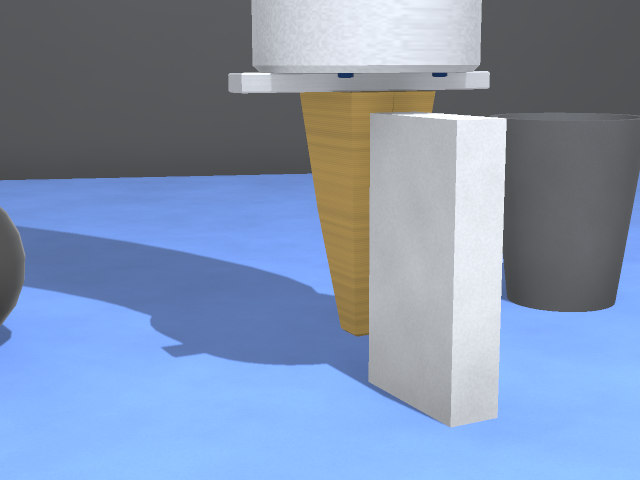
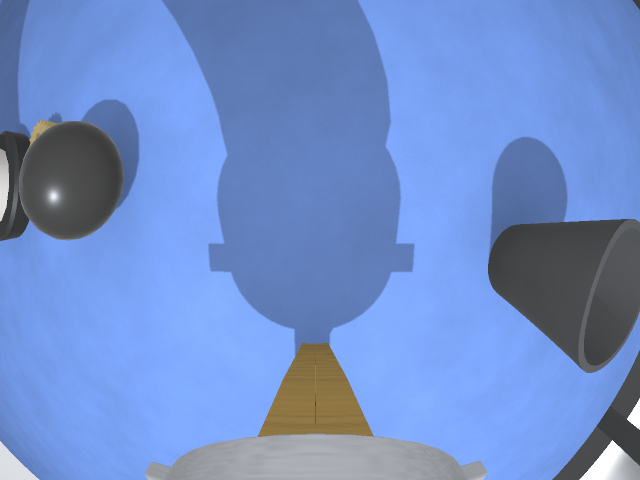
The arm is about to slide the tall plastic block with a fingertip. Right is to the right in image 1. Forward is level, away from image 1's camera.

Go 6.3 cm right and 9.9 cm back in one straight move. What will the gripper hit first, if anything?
The tall plastic block
